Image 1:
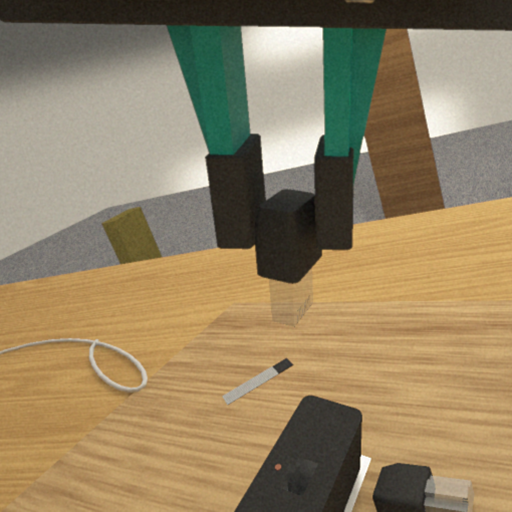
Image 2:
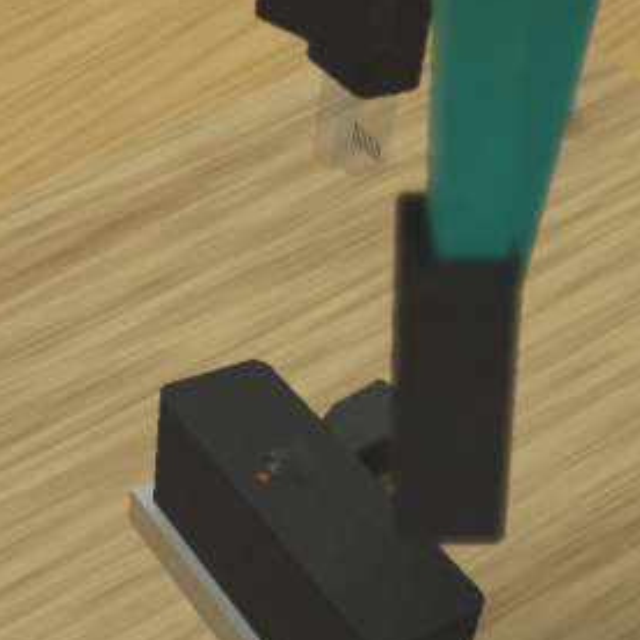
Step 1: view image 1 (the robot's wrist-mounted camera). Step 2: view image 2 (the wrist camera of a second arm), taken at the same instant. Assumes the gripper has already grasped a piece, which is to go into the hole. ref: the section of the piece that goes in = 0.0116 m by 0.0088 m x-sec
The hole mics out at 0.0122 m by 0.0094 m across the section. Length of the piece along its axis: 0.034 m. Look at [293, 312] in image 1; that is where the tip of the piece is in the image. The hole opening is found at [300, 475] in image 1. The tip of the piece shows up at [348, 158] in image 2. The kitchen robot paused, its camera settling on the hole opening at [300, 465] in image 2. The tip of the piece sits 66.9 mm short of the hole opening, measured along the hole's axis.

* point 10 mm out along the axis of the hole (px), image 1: [299, 455]
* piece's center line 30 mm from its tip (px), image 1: [288, 213]
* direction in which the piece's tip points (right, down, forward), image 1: [-0.02, 0.91, 0.40]
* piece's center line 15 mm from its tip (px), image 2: [361, 73]
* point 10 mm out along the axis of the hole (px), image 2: [306, 426]
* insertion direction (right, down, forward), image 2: [-0.14, 0.76, 0.63]
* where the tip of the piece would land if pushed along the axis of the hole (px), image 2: [300, 464]
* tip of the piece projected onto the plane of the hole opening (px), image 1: [301, 475]
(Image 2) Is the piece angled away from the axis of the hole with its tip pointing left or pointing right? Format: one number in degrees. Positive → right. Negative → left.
0
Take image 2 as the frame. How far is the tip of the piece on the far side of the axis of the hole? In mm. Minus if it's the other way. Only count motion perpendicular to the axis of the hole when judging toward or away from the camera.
0.3
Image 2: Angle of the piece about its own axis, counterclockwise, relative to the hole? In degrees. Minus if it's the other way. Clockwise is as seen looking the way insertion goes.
0
